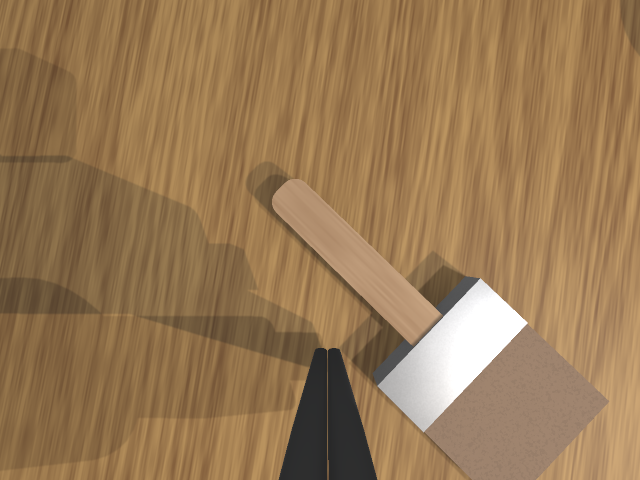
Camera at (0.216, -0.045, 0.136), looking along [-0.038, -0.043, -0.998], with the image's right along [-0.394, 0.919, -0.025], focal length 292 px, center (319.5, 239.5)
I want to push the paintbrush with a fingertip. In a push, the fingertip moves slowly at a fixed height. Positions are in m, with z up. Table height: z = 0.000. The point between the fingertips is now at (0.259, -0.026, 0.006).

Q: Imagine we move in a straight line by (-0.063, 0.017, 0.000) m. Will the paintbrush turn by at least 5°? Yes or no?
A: Yes

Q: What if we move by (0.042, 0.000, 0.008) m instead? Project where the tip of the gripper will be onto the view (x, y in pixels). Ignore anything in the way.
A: (287, 466)
